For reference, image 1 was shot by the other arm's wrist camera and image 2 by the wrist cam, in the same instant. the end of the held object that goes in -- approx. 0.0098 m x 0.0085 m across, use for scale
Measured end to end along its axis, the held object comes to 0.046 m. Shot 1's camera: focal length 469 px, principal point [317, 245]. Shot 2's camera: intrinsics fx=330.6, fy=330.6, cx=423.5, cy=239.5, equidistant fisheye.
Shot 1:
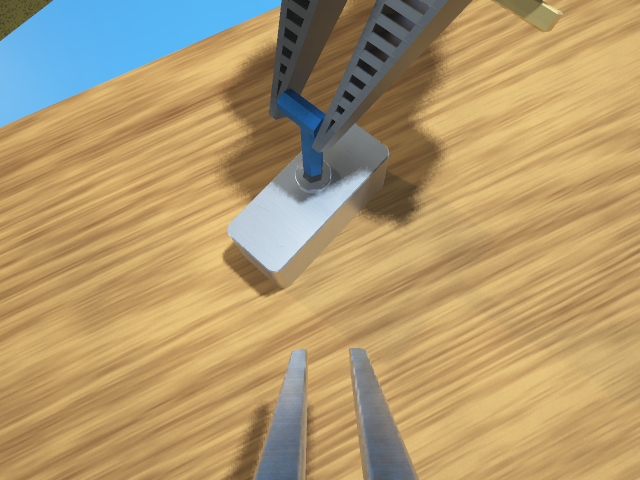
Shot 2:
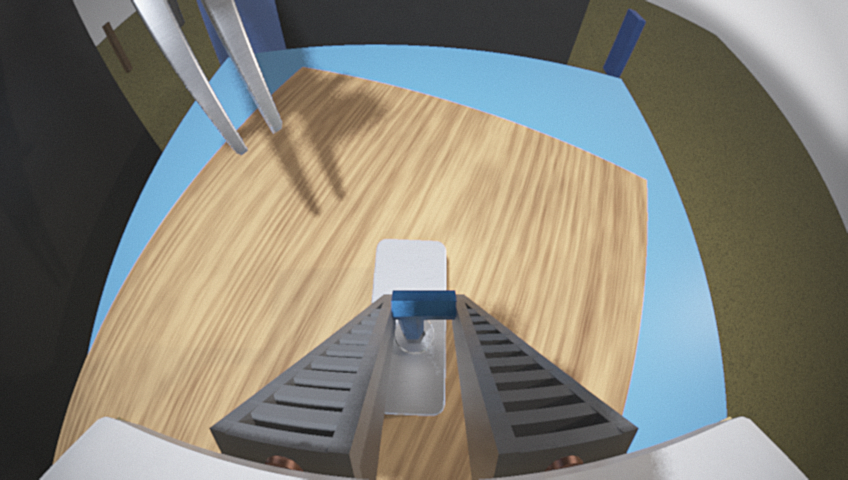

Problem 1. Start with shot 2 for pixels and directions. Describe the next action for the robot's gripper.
Swing the held object's tail end 2.3° right, pivoting on its bottom. Move the held object 1 mm right. Then slide it straight in.
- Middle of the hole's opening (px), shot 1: [313, 173]
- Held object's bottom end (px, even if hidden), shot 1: [313, 168]
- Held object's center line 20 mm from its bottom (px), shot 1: [312, 147]
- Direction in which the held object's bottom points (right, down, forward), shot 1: [0.01, 0.30, 0.95]
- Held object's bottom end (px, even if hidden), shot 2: [412, 330]
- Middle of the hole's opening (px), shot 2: [414, 333]
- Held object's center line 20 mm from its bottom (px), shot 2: [410, 320]
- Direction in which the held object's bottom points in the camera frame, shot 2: [0.00, 0.45, 0.90]
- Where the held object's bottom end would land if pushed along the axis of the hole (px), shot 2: [412, 333]
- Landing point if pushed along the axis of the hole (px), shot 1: [314, 174]
